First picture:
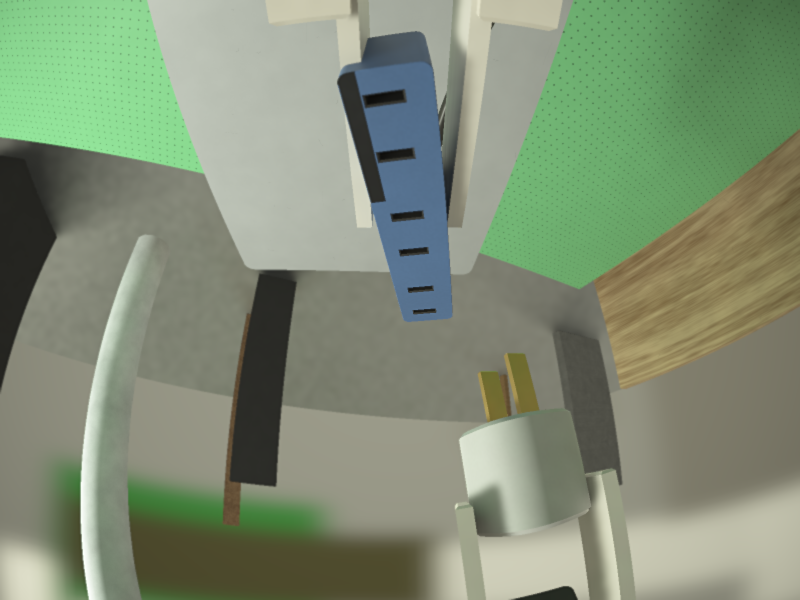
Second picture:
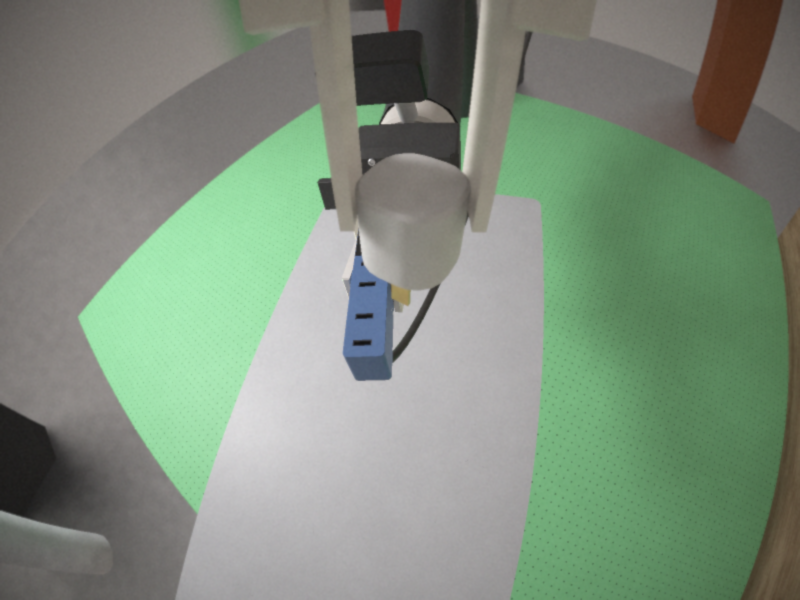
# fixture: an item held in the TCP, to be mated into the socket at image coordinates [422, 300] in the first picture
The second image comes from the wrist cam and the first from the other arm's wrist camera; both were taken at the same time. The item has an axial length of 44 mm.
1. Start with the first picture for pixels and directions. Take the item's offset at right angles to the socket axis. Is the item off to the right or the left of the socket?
It's off to the right.
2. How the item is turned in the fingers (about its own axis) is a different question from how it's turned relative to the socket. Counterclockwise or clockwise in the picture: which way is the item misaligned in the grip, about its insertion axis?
clockwise
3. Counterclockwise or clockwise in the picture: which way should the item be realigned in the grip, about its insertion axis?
counterclockwise
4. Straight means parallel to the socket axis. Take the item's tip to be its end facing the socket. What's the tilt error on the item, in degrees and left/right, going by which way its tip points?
6° left
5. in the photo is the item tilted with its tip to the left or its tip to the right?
left
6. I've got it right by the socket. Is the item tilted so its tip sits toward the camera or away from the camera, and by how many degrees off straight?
Tip toward the camera, 3°
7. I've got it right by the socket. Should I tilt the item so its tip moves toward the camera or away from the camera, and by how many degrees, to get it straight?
Tip away from the camera, 3°
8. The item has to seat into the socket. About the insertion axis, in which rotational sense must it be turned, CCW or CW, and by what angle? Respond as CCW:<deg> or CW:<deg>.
CCW:30
